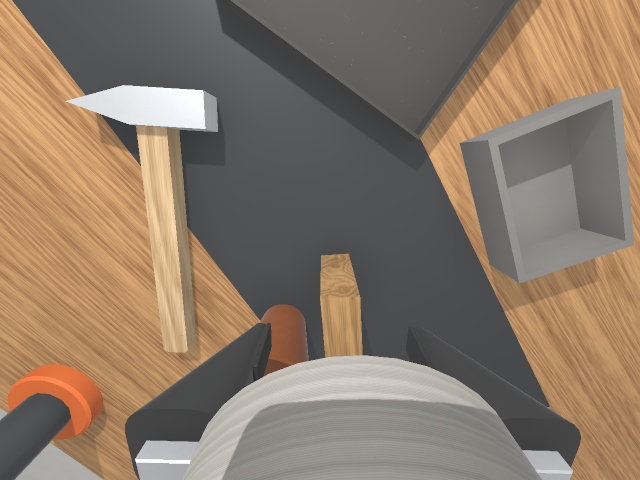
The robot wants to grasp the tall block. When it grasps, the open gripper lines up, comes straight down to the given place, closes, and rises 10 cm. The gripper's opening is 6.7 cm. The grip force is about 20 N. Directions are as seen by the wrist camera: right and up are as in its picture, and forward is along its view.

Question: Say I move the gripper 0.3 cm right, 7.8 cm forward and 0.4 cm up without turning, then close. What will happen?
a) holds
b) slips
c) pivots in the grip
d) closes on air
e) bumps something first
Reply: a
